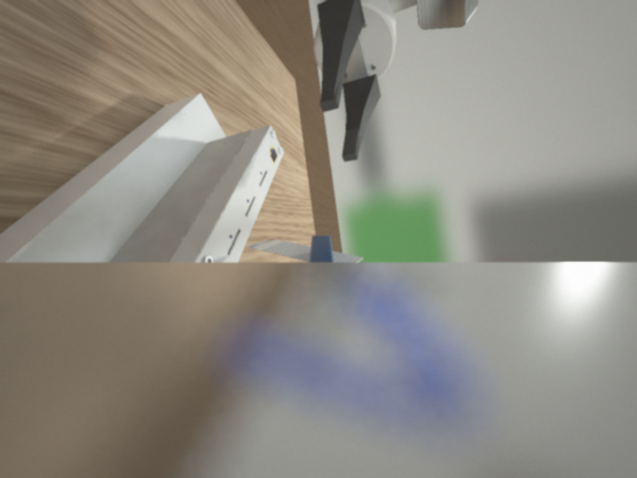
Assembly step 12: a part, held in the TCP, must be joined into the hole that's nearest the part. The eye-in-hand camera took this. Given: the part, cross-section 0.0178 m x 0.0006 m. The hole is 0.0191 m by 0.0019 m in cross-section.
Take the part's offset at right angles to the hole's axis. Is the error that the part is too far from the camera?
Yes
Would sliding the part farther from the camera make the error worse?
Yes
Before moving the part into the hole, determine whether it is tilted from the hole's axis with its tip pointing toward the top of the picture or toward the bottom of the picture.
up
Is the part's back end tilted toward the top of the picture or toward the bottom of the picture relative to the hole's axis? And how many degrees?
down, 15 degrees
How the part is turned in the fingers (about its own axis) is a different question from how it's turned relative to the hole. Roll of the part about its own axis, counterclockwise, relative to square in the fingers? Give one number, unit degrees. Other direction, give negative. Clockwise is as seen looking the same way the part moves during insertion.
0
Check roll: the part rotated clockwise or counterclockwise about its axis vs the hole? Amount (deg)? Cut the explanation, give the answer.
clockwise, 32 degrees
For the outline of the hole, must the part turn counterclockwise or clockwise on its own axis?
counterclockwise
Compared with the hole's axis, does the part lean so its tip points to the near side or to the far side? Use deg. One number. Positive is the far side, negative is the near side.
15
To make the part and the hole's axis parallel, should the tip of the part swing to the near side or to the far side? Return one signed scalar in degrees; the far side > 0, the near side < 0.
-15
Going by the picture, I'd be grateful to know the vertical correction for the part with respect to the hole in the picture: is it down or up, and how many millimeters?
Up, 2.6 mm
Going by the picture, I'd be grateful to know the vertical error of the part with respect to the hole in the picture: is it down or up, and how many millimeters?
Down, 2.6 mm
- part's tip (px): (260, 242)
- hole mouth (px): (234, 241)
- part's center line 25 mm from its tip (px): (296, 250)
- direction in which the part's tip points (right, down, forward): [-0.84, -0.15, 0.52]
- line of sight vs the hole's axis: 55 degrees
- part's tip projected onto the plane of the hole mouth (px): (237, 245)
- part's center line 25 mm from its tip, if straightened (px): (302, 236)
